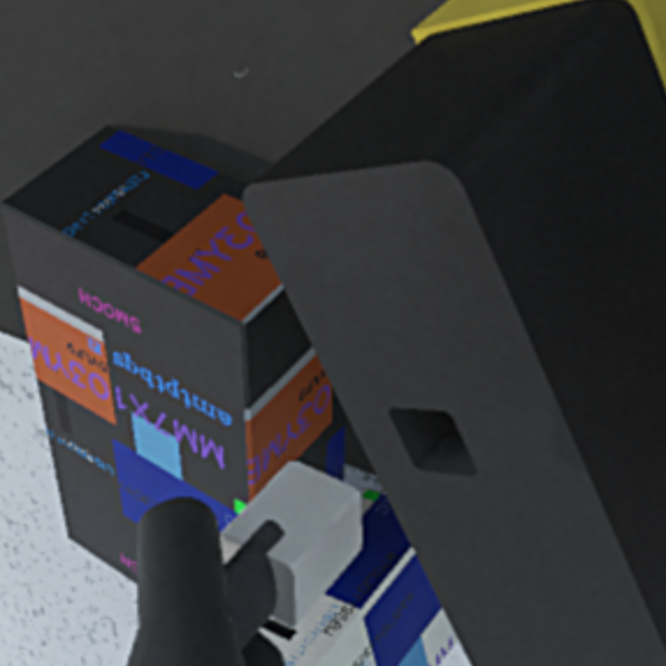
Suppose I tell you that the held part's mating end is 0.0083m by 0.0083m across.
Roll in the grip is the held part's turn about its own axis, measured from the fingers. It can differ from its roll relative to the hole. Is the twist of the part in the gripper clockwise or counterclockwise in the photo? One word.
clockwise

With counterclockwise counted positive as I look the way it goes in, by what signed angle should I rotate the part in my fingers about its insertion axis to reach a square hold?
24.7°

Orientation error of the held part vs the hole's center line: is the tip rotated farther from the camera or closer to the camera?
farther

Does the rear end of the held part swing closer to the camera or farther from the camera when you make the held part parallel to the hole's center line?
farther

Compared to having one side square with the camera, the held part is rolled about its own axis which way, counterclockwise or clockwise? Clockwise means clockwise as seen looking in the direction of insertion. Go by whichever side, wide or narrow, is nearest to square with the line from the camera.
counterclockwise

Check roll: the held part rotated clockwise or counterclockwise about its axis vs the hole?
clockwise

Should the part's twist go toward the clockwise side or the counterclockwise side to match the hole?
counterclockwise

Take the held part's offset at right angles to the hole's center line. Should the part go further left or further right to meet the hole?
right

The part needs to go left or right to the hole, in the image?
Right

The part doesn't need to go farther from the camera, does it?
Yes, it does.

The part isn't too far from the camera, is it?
No, it isn't.
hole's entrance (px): (432, 441)
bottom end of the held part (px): (326, 503)
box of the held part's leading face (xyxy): [291, 458, 361, 548]
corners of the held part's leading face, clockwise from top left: (291, 458), (361, 490), (361, 548), (293, 516)
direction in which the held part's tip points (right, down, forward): [0.64, -0.48, 0.61]
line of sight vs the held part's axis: 53.8°
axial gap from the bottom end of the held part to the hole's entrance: 17.3 mm
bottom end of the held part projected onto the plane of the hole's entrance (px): (419, 399)
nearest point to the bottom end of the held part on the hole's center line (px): (341, 547)
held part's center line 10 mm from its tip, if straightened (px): (265, 571)
